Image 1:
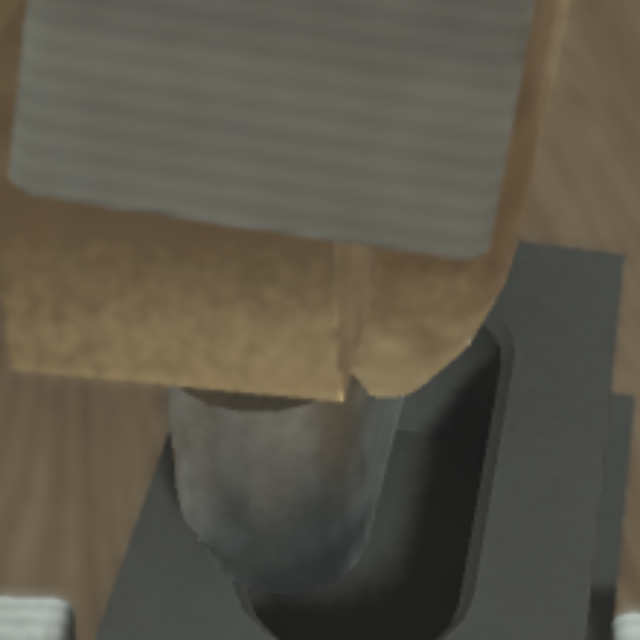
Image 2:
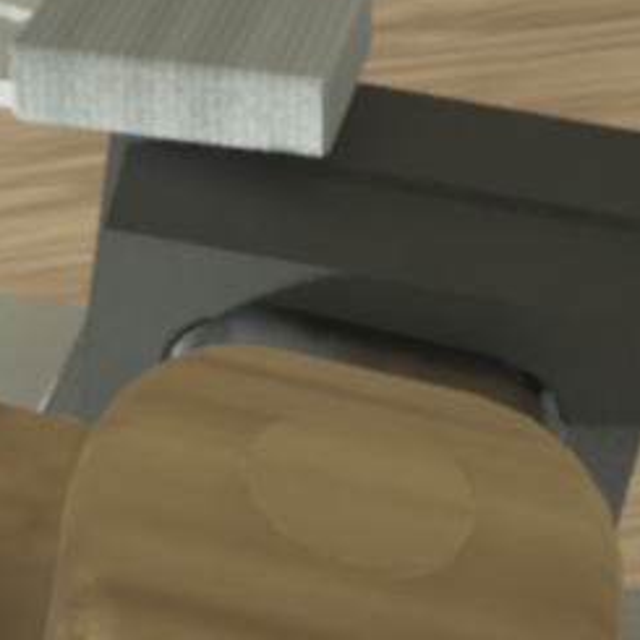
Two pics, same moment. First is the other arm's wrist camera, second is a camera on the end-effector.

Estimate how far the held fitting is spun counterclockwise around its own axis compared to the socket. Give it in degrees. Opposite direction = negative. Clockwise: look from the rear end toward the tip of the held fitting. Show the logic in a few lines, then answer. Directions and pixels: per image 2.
Across its tip, its midline runs from (211, 336) to (526, 410)
Matched to the socket, that would run from (211, 339) to (527, 407)
So it's rolled about 1° clockwise
Answer: -1
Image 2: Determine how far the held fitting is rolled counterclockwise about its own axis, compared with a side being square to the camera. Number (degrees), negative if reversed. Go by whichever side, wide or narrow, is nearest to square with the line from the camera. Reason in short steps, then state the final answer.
Across its tip, its midline runs from (211, 336) to (526, 410)
Square to the camera, that would run from (210, 342) to (527, 405)
So it's rolled about 2° clockwise
Answer: -2
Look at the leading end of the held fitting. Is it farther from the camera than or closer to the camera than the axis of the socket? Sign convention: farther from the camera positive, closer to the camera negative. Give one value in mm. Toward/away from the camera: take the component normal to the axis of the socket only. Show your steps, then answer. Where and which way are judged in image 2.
Image 2: tip at (368, 373), socket at (361, 400)
Image 1: tip at (319, 427), socket at (382, 451)
Let g be the gap along the axis, d the offset away from image 2's camera, and s the offset to the right in image 2
s ≈ 0.3 mm
In image 2 it looks -2.0 mm out along the axis: 0.64 g + 0.77 d = -2.0
In image 1 it looks -3.5 mm across the axis (right is positive): 1.0 d + 0.04 s = -3.5
Solving: g = 1.1 mm, d = -3.5 mm
Answer: -3.5
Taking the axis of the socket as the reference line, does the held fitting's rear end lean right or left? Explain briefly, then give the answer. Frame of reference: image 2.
Tip at (368, 373)
20 mm back along its center line: (337, 544)
If it were straight, that would be at (349, 564)
The difference has a component of 13.7 px left
At about 15.0 px/mm, that's 13.7 / 15.0 = 0.9 mm
Its rear end leans asin(0.9 / 20) = 3° that way, so its tip points right
Answer: left
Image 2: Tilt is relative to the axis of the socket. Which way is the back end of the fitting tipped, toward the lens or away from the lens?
Toward the lens
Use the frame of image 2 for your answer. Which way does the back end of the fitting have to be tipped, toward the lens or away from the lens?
Away from the lens
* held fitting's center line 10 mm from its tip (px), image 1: (308, 278)
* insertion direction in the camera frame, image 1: [-0.02, 0.91, 0.42]
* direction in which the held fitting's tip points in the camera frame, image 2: [0.16, -0.38, 0.91]
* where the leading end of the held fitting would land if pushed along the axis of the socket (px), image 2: (368, 365)
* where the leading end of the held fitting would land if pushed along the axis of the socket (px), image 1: (318, 442)
